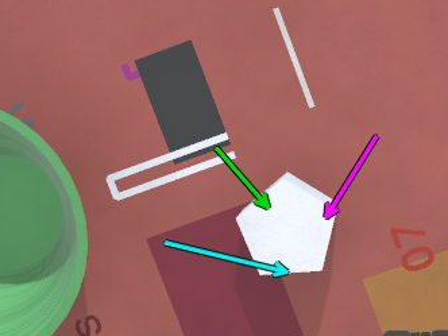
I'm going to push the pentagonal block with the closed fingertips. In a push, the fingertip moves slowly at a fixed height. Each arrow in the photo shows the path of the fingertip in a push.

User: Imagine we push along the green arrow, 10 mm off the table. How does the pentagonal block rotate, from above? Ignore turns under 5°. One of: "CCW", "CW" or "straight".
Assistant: straight
